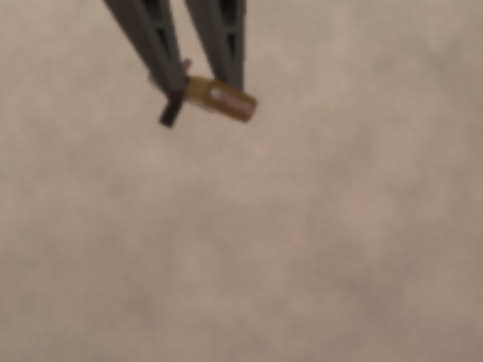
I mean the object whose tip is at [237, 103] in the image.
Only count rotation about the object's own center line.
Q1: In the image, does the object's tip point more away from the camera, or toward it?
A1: Toward
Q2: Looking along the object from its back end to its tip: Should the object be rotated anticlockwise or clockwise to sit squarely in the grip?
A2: Clockwise
